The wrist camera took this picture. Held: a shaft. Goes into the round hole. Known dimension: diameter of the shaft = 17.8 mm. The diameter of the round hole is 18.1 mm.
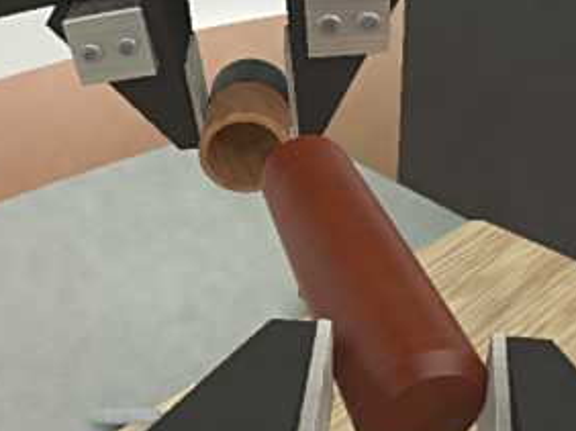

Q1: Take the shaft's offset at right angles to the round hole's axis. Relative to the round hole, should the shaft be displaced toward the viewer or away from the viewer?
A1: Away from the viewer
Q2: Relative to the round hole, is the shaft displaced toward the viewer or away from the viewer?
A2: Toward the viewer
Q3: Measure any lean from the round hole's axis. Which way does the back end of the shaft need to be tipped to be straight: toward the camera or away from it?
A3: The back end needs to be tipped away from the camera.
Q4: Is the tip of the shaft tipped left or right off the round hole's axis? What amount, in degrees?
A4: left, 10.9°
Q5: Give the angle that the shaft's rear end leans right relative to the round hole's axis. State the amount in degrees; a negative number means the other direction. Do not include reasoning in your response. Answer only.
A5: 10.9
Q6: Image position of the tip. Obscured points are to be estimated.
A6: x=304, y=173
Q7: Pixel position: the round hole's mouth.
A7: x=244, y=155
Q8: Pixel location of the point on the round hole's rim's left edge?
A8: x=205, y=155
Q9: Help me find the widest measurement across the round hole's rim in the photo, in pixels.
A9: 78 px
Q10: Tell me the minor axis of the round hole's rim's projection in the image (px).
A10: 66 px
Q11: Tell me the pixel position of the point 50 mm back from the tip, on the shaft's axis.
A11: x=386, y=332
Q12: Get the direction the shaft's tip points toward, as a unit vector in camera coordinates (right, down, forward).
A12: [-0.29, -0.64, 0.71]
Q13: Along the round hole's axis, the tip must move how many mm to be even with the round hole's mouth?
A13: 25.0 mm
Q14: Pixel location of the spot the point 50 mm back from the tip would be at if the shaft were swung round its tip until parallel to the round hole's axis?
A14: x=314, y=369
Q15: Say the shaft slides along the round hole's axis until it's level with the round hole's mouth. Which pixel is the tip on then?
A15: x=301, y=113
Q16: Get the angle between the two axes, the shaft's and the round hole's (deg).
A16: 13.0°
